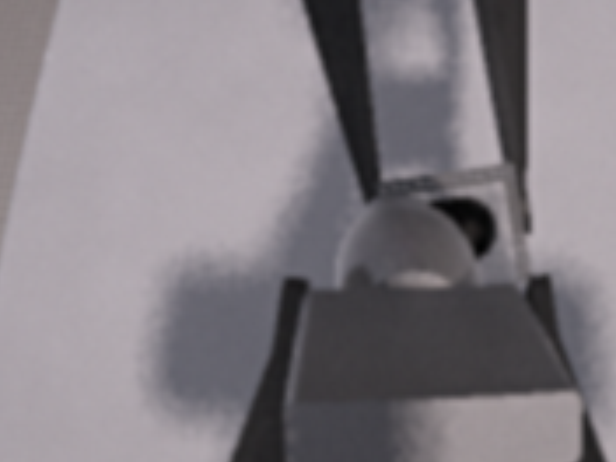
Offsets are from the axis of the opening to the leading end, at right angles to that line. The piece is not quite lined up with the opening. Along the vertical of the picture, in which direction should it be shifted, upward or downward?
Downward
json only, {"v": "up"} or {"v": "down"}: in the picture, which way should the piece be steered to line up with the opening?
{"v": "down"}
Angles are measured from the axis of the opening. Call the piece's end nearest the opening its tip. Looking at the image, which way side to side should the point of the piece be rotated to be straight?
Right
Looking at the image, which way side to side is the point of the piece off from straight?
Left
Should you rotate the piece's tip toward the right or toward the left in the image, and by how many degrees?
Toward the right, 5°
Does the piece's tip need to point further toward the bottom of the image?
Yes
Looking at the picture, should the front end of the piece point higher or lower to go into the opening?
lower
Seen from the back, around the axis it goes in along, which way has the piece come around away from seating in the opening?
Clockwise
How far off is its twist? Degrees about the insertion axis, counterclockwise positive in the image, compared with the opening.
-7
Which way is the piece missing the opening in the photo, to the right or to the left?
It's missing it to the left.
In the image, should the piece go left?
No
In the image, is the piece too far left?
Yes
